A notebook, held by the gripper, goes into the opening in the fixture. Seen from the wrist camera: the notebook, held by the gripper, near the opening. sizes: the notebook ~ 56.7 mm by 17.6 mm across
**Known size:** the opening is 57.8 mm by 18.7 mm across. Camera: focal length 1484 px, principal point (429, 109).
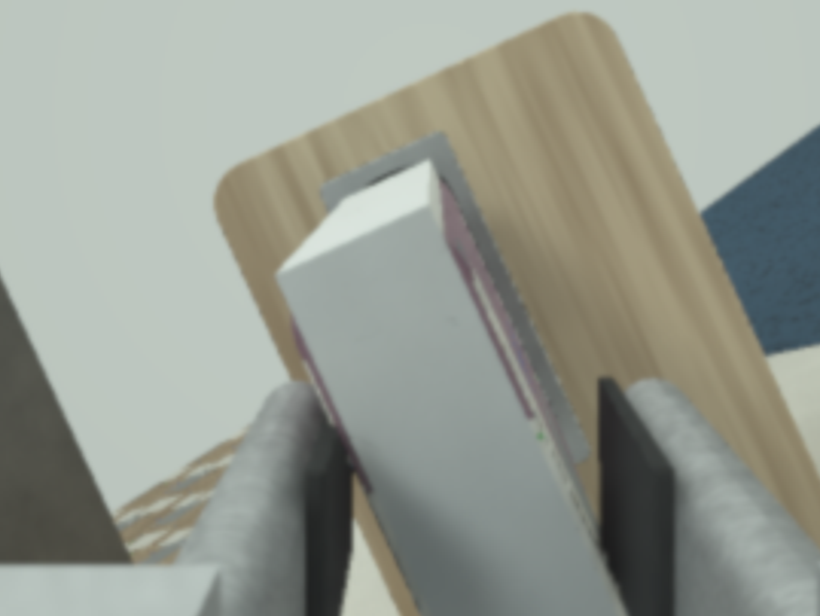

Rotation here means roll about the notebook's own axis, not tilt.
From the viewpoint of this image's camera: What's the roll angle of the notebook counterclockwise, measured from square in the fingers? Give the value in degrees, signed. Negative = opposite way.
24

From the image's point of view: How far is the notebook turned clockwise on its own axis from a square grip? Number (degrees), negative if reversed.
-24

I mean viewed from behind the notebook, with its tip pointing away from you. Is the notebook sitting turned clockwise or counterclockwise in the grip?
Counterclockwise
